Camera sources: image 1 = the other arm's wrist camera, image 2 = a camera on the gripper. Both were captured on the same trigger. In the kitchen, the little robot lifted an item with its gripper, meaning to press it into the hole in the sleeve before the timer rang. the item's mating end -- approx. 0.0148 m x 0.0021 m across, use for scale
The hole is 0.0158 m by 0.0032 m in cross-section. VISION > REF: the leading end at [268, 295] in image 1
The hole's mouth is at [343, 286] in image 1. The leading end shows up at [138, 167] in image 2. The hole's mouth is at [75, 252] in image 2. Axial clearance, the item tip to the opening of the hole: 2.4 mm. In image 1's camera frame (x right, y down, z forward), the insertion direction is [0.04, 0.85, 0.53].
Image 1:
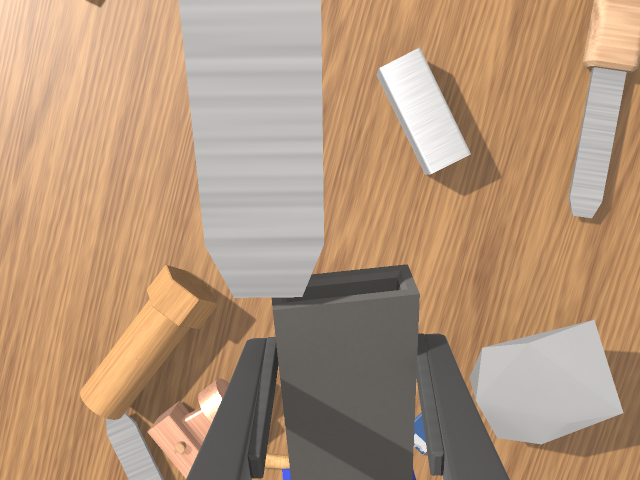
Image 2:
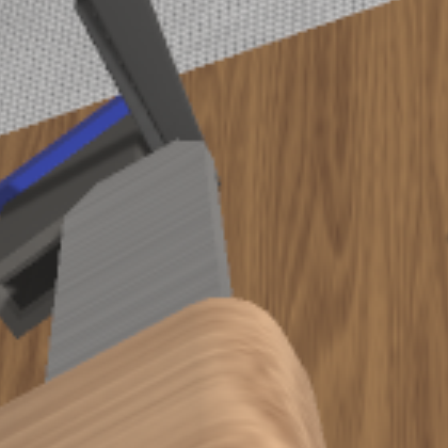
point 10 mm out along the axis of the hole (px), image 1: [340, 224]
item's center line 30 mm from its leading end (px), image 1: [254, 62]
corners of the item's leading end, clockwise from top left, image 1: [235, 293], [302, 292], [302, 297], [234, 297]
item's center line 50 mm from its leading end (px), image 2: [139, 339]
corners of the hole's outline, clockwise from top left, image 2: [1, 286], [130, 192], [150, 219], [20, 312]
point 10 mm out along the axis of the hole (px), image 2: [70, 274]
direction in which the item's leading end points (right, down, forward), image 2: [0.01, -0.39, 0.92]
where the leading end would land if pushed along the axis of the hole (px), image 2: [138, 162]
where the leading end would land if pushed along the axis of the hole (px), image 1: [270, 309]
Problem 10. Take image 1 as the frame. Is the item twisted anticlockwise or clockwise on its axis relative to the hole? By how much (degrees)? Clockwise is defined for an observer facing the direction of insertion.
clockwise, 7 degrees
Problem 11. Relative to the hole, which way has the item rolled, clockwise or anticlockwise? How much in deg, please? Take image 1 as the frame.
clockwise, 7 degrees
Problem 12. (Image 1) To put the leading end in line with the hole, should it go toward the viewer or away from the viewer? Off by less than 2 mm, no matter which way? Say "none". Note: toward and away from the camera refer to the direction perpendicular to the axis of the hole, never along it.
away
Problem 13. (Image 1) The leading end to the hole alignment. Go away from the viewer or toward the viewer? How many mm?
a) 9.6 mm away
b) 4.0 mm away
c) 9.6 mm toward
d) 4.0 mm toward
b
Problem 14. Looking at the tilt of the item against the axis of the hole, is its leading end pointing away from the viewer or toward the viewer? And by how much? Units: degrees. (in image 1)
toward, 5 degrees
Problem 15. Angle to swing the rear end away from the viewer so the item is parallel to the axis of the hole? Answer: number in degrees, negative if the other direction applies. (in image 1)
-5
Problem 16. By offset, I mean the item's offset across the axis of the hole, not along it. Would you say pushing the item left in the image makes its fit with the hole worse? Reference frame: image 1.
Yes
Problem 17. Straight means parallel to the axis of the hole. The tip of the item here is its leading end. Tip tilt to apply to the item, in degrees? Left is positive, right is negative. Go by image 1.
-2°
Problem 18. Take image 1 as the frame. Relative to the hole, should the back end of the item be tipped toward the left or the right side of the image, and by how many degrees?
Toward the left side, 2 degrees
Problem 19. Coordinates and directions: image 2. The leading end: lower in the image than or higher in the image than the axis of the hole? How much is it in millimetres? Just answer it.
higher, 8.9 mm
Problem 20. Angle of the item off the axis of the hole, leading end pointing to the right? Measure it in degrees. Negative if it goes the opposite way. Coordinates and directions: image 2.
-1
